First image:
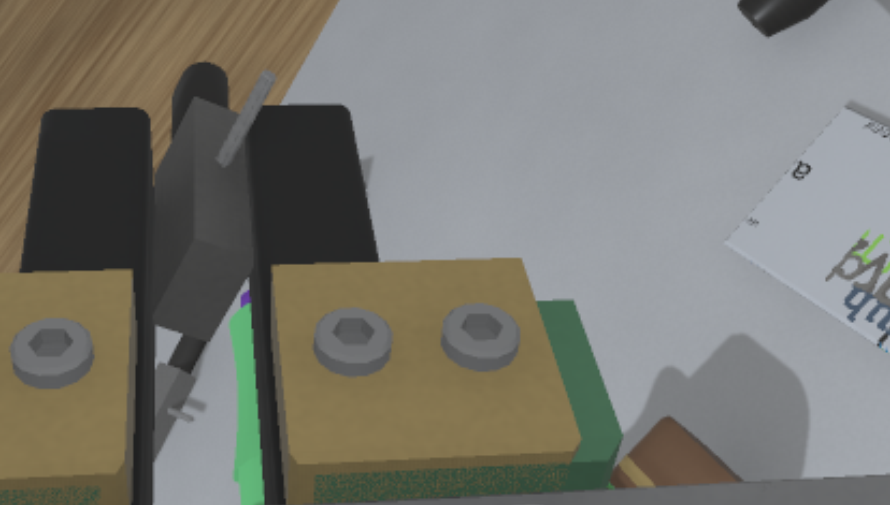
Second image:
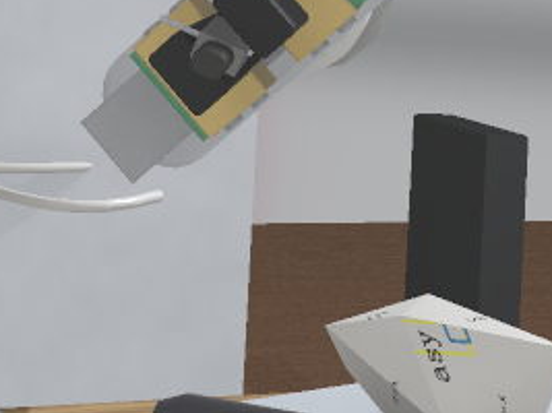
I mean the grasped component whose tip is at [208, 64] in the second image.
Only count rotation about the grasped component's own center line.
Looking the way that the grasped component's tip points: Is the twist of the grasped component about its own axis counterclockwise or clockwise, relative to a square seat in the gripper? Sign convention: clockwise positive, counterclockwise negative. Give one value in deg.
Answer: 24.8

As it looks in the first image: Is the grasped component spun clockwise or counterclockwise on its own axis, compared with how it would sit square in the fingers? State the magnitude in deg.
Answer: 24.8 degrees clockwise

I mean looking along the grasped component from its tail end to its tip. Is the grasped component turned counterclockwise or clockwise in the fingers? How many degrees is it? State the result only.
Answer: 24.8 degrees clockwise

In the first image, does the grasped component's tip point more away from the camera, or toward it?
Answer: Away
